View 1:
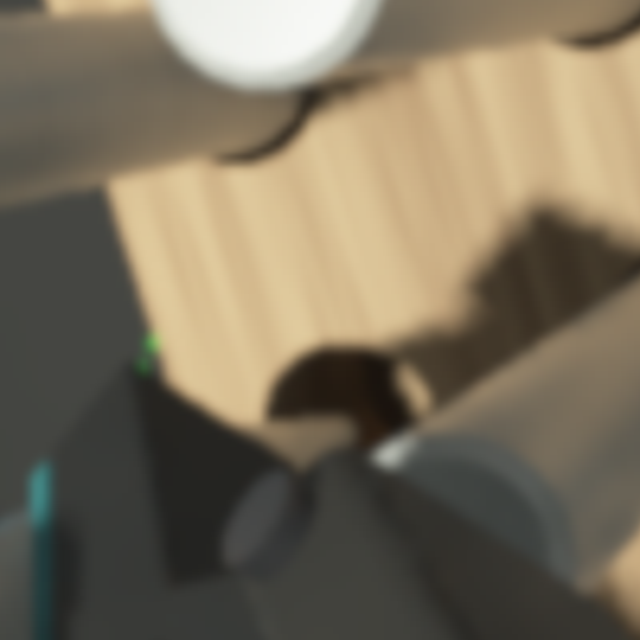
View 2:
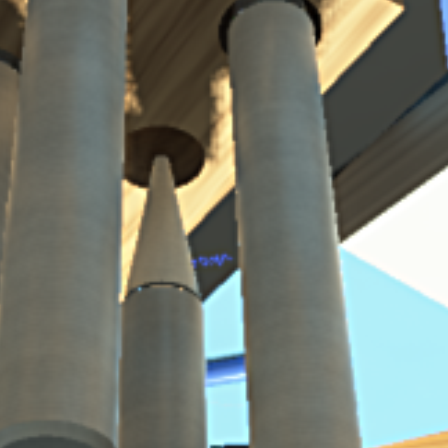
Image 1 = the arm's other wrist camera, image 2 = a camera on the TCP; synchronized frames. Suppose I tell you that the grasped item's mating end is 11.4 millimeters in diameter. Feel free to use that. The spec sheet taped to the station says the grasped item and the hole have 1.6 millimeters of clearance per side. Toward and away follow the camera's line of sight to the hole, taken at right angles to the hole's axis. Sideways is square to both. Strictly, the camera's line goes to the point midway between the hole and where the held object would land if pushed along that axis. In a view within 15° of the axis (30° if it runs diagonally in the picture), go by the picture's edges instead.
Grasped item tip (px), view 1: (343, 432)
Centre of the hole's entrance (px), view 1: (347, 430)
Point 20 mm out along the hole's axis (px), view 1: (267, 479)
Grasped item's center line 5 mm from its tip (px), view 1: (324, 444)
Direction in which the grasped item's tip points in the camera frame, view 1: [0.37, -0.13, 0.92]
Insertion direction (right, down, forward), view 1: [0.37, -0.13, 0.92]
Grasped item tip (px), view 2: (161, 160)
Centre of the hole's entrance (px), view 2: (159, 159)
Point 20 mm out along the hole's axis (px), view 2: (159, 258)
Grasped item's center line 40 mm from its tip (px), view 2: (162, 371)
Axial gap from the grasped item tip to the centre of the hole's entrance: 0.2 mm
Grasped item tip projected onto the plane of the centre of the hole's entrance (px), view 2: (161, 160)
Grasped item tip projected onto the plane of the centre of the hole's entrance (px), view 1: (343, 432)

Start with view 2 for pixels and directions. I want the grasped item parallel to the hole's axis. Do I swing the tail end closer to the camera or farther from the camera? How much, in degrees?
0 deg
